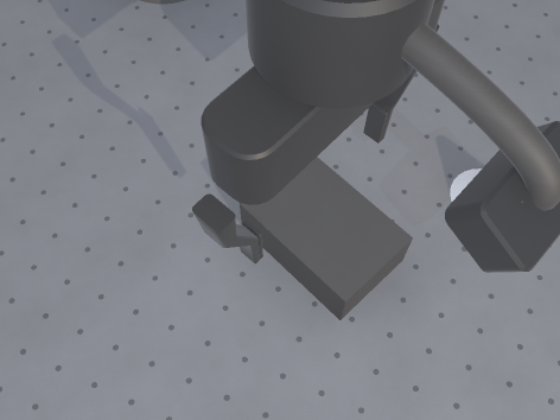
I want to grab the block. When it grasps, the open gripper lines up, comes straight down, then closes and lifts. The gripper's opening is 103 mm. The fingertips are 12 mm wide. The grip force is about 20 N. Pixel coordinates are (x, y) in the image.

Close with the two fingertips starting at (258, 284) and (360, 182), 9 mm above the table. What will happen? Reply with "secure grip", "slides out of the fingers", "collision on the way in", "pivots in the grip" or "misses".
secure grip
